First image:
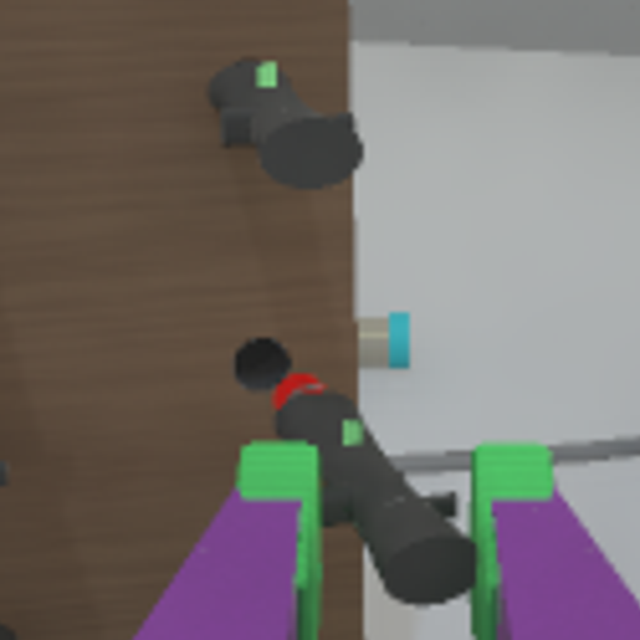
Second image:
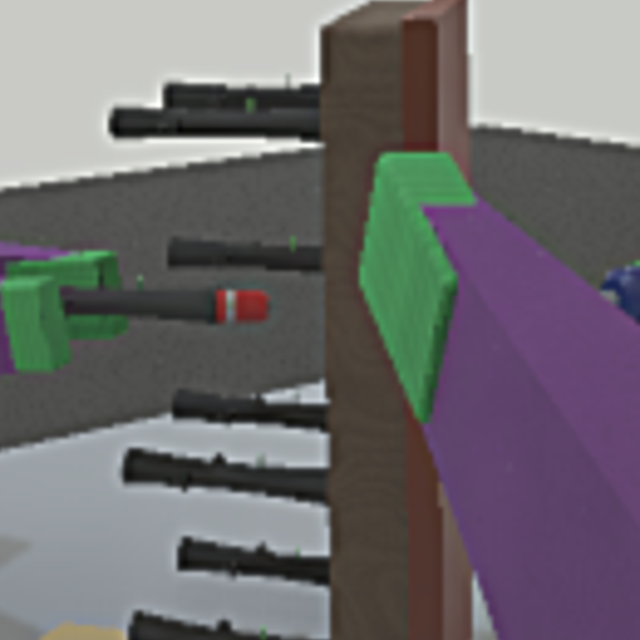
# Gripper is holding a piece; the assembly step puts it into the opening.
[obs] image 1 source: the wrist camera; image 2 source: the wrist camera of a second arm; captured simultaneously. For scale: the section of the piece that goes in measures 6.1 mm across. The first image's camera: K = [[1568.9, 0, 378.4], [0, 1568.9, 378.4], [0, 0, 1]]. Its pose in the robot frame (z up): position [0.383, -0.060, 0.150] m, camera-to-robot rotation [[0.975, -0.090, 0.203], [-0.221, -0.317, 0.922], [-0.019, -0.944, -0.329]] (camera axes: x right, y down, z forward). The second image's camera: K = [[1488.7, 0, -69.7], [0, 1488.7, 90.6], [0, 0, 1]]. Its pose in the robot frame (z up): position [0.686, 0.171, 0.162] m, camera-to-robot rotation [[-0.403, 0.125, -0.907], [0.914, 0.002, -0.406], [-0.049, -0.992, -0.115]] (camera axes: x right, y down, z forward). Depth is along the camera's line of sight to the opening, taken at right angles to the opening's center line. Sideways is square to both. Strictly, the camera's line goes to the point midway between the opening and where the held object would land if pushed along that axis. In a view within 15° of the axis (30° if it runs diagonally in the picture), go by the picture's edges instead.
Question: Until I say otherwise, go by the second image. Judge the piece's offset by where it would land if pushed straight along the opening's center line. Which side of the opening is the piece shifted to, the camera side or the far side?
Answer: The camera side, 2 mm.

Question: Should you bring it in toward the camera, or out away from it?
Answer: Out away from it

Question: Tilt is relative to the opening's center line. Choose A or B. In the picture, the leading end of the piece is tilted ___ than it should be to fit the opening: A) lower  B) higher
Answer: B

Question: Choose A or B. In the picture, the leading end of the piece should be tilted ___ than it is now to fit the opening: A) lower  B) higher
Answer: A

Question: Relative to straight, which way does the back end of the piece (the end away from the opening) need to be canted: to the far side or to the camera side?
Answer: Far side

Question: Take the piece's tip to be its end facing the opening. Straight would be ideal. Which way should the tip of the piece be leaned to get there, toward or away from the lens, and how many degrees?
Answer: Toward the lens, 4°
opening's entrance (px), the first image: x=261, y=364
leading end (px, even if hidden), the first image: x=295, y=393
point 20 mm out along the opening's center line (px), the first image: x=288, y=418
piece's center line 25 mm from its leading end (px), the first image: x=355, y=469
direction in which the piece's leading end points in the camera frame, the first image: [-0.30, -0.31, 0.90]
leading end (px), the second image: x=268, y=307
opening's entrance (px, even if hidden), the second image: x=335, y=309
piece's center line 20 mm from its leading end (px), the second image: x=162, y=303
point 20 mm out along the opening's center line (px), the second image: x=228, y=302
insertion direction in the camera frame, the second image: [0.91, 0.00, -0.41]
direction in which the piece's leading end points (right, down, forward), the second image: [0.94, -0.01, -0.33]
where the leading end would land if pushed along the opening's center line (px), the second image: x=333, y=311
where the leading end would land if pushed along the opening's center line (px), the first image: x=278, y=362

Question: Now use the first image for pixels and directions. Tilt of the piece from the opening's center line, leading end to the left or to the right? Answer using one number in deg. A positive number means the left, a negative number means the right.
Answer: 4
